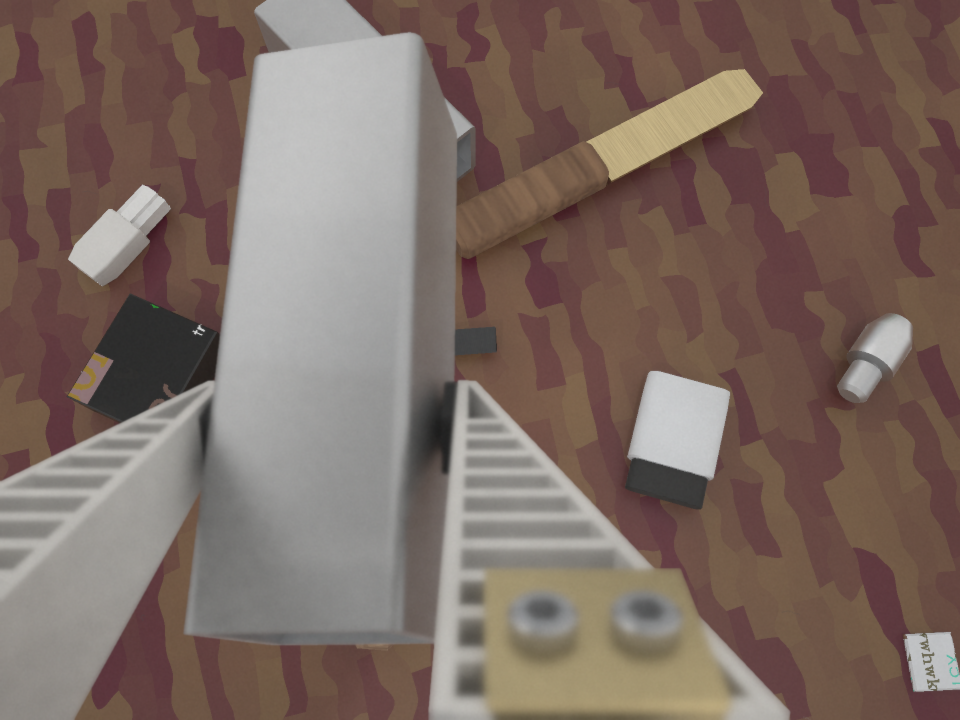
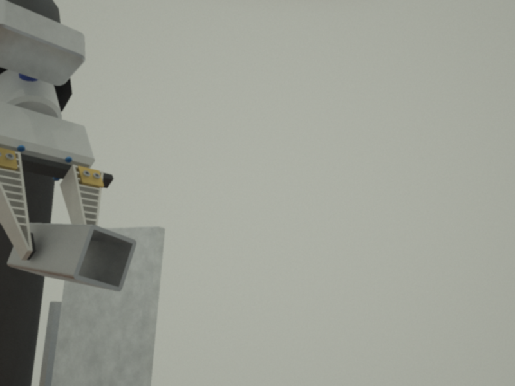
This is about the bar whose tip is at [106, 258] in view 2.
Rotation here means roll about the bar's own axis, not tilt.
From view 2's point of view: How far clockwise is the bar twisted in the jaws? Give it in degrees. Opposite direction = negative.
11
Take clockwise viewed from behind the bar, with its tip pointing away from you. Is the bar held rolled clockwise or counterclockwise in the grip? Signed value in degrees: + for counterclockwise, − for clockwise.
11
